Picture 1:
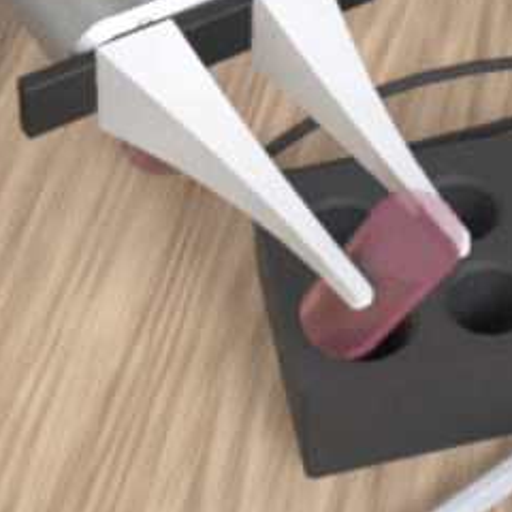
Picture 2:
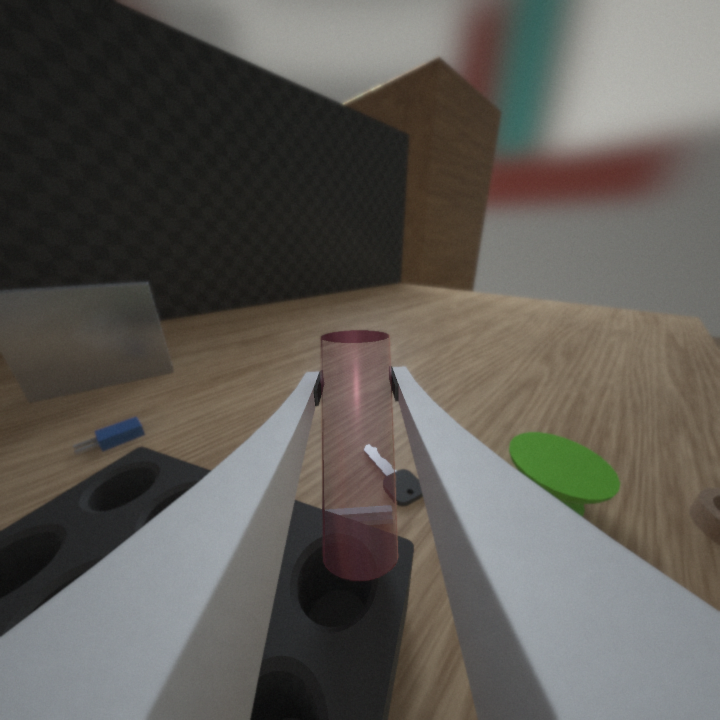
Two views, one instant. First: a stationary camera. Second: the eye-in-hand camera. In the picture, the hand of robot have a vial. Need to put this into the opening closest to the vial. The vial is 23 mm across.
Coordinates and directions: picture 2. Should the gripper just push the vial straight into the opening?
No. Swing the vial's rear end 29° toward the camera, pivoting on its tip. Move the vial 8.4 mm left. Then push it straight in.
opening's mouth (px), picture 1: (368, 322)
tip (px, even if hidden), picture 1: (342, 317)
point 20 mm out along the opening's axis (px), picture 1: (366, 272)
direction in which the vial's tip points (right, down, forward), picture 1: [-0.35, 0.46, 0.82]
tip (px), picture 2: (360, 557)
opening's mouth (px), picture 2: (334, 575)
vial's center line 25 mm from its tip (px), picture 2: (358, 472)
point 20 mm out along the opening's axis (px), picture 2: (331, 533)
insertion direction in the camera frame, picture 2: [0.00, 0.92, 0.39]
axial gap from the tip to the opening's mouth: 8.3 mm
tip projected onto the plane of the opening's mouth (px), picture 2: (360, 574)
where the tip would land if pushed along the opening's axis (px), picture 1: (342, 337)

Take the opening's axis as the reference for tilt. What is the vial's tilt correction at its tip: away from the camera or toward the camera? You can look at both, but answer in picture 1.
The tip needs 24° toward the camera.
